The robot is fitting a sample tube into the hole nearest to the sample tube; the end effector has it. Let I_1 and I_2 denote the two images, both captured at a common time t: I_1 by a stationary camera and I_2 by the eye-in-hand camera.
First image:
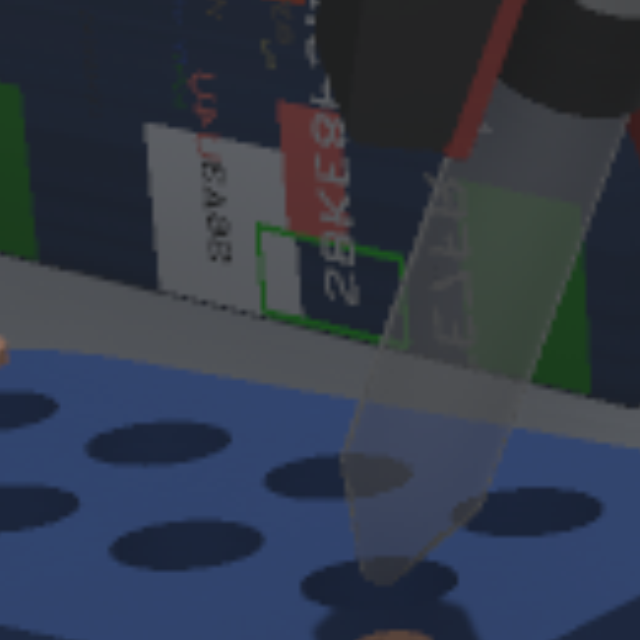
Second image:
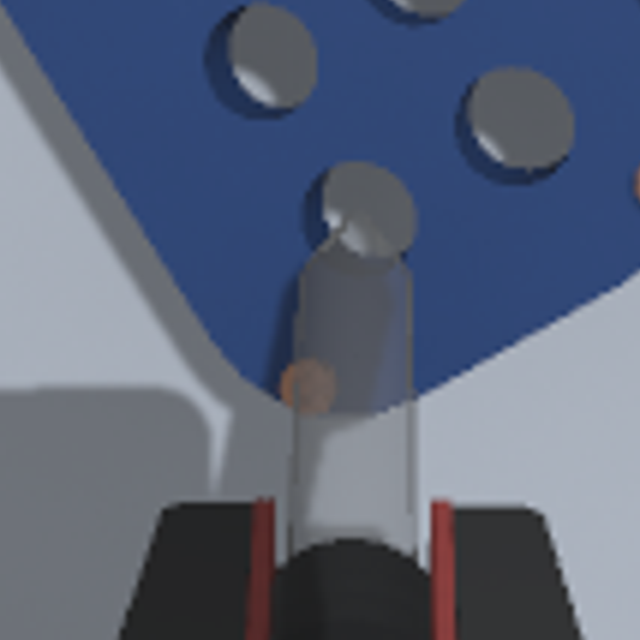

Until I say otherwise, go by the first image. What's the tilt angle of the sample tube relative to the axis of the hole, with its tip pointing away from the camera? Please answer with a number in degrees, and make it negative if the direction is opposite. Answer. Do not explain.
23
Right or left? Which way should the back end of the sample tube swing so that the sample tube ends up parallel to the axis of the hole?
left
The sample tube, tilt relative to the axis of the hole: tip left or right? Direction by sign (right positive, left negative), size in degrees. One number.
-18
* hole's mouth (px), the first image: (379, 583)
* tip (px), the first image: (377, 572)
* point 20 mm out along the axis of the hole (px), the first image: (355, 264)
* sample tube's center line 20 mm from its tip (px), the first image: (468, 323)
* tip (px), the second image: (356, 222)
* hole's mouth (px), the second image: (358, 219)
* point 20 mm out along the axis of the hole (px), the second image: (299, 276)
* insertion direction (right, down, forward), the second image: [0.23, -0.23, 0.95]
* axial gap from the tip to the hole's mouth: 0.7 mm
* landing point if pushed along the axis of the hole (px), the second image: (358, 220)
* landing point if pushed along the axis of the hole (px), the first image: (378, 583)
